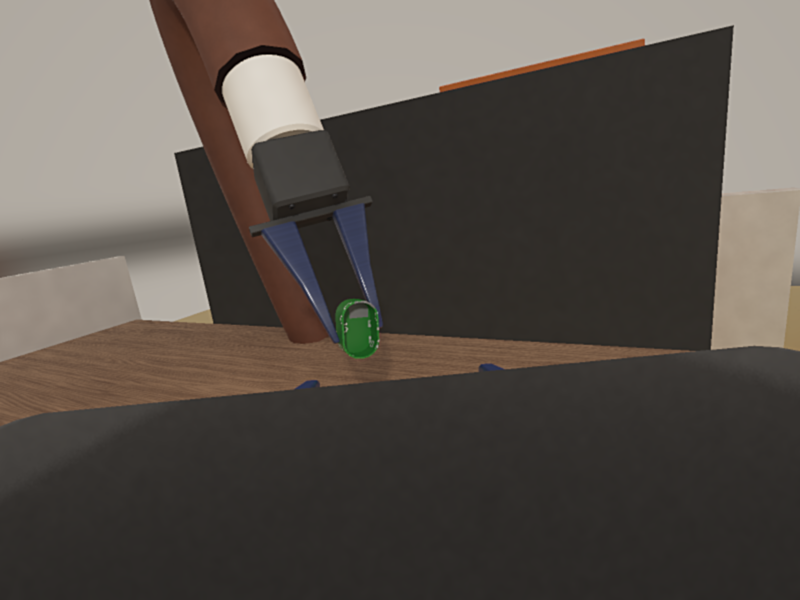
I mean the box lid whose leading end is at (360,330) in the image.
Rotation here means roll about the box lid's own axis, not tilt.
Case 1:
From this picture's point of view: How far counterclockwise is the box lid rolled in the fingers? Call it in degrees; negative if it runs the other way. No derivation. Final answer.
-13.5
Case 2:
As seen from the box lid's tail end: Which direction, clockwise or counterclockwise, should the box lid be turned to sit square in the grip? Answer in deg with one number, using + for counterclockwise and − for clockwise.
-13.5
